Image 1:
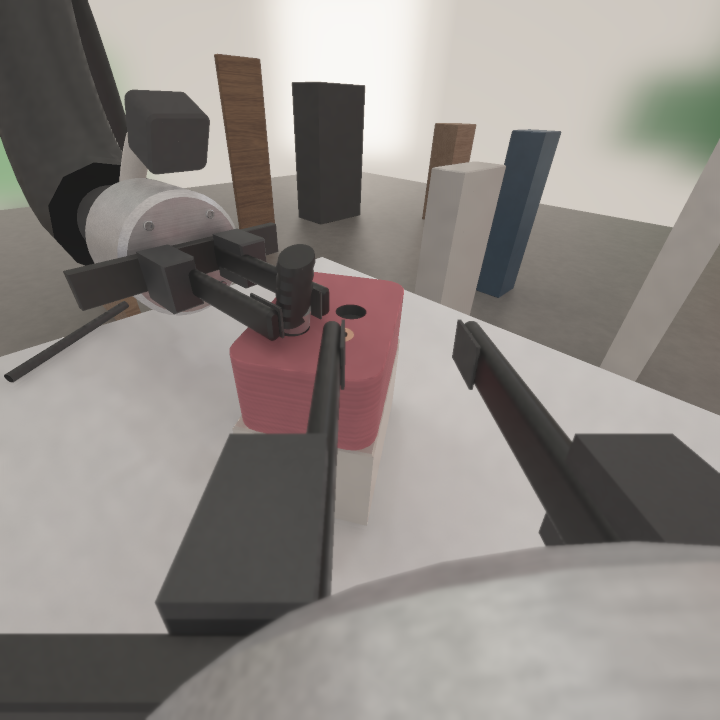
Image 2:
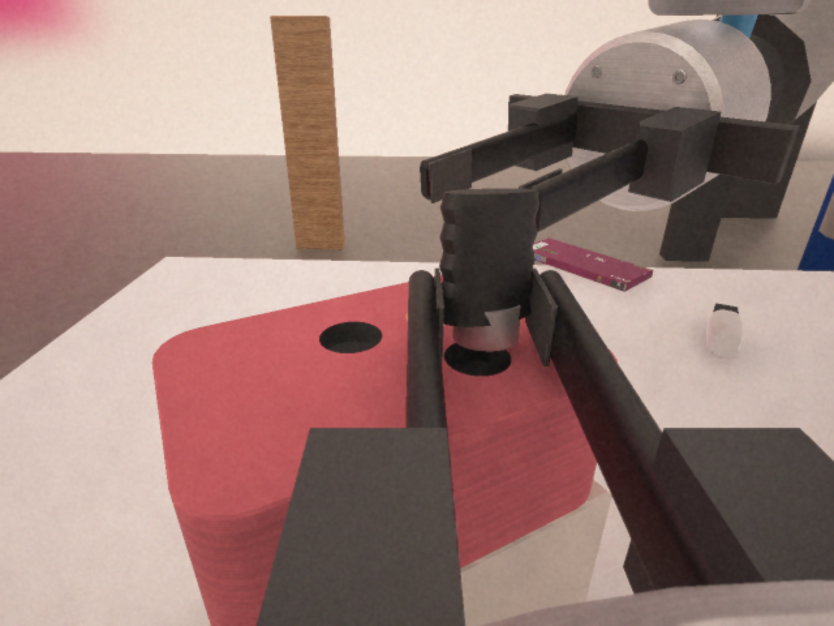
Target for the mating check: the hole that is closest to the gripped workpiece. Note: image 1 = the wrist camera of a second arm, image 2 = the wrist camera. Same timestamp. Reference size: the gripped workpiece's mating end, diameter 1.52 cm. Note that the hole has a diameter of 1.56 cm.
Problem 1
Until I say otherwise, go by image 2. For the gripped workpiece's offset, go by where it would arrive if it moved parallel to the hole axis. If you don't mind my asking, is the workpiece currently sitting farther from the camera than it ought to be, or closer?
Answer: farther
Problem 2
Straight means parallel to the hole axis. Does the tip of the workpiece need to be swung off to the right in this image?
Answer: No.
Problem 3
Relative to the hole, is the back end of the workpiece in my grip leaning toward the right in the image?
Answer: No
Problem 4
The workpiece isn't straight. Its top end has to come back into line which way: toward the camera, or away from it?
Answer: toward
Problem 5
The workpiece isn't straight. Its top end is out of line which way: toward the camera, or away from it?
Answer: away
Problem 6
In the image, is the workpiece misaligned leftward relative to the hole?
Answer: No
